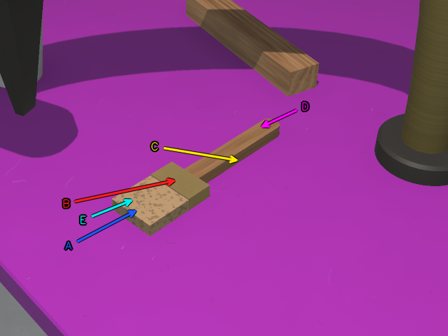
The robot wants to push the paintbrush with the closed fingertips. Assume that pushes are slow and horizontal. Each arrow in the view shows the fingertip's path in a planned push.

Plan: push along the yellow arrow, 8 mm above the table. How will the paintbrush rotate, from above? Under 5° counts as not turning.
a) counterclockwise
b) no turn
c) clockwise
c
